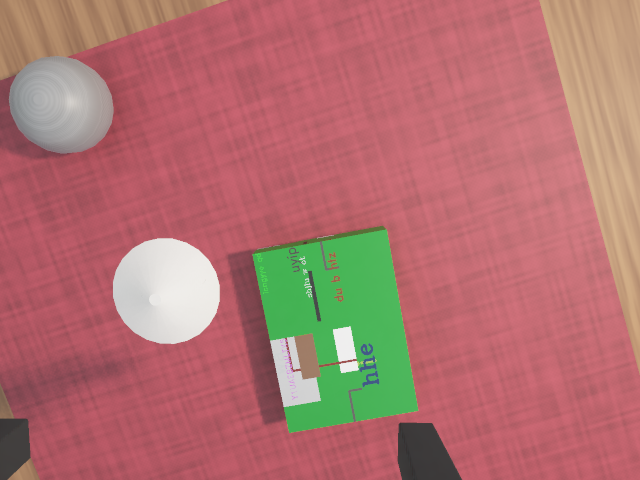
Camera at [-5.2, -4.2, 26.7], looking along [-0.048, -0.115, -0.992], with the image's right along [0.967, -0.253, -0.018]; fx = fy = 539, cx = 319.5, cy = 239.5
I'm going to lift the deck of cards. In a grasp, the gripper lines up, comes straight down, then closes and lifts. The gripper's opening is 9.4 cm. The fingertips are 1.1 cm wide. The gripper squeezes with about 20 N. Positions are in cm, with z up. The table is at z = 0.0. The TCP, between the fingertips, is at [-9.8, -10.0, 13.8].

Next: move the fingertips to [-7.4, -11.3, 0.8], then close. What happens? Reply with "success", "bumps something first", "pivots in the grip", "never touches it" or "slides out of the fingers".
success
